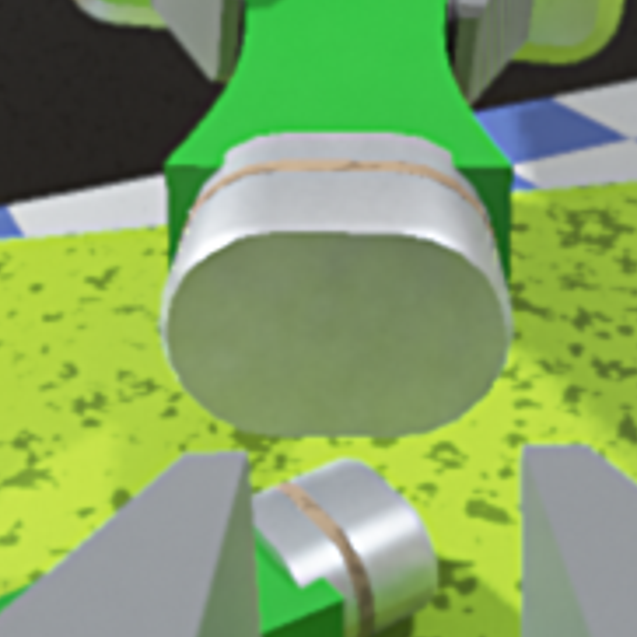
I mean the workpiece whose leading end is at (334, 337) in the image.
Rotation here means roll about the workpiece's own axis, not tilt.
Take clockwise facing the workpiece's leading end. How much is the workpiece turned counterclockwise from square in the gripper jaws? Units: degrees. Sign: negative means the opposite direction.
6
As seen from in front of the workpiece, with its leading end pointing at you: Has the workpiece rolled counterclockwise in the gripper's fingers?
Yes
